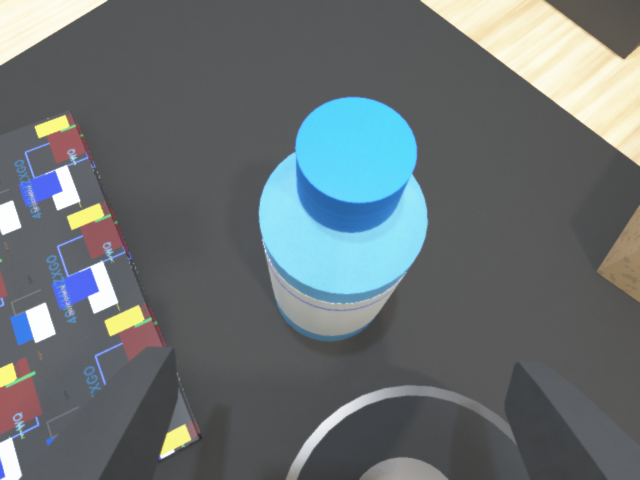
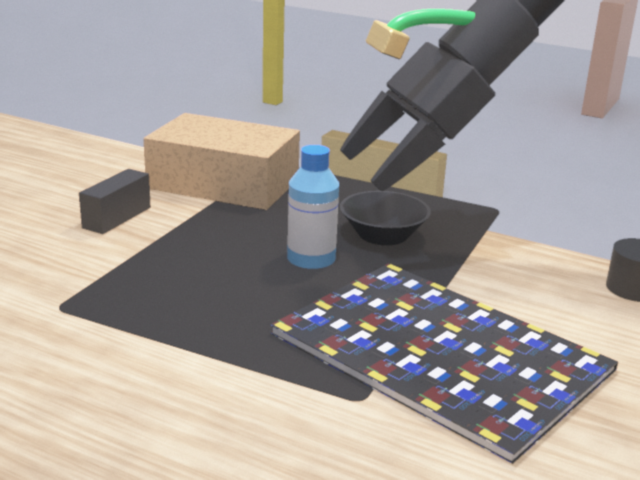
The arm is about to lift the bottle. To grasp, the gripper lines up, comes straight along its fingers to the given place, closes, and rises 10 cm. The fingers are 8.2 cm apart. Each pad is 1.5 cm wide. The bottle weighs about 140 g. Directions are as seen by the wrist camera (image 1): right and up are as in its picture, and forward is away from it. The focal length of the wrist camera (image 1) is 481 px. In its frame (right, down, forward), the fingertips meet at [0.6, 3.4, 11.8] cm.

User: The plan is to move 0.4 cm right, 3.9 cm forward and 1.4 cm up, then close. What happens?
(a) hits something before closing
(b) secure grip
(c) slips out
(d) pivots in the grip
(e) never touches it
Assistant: c

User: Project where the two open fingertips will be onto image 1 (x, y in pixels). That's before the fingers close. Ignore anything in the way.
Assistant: [223, 296] and [473, 306]

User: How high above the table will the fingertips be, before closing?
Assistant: 6.2 cm
